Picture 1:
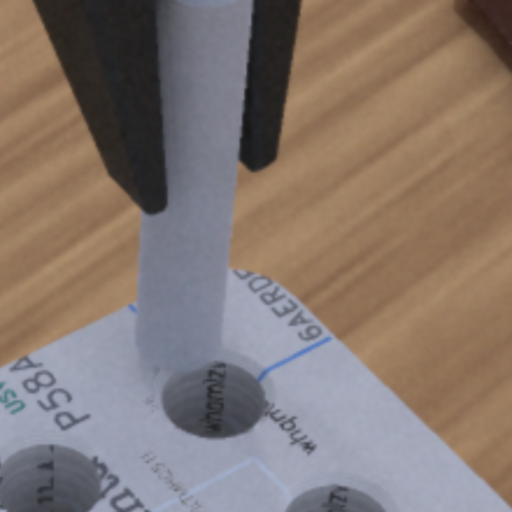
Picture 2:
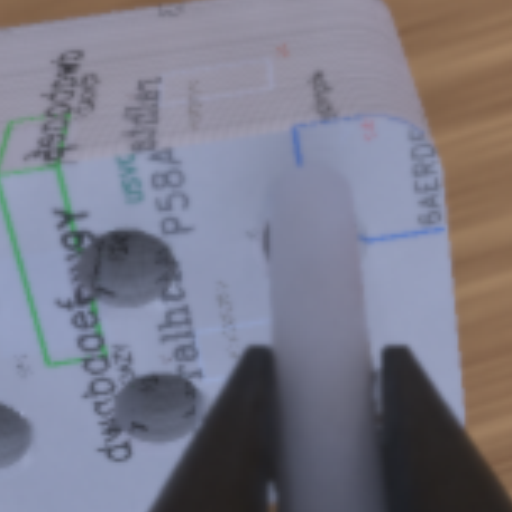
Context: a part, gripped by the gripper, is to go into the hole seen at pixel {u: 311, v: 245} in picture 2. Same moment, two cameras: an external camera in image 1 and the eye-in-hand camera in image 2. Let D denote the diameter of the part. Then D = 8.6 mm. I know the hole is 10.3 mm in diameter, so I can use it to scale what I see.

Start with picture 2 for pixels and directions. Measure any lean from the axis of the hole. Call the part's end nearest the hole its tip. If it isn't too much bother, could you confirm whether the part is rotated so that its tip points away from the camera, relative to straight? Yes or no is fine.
No

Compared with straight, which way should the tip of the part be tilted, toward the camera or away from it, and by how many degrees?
Away from the camera, 5°

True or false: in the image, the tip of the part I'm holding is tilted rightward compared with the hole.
True

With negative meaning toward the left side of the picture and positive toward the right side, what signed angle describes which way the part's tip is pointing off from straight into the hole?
+3°

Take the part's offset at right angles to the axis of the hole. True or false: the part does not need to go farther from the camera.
False
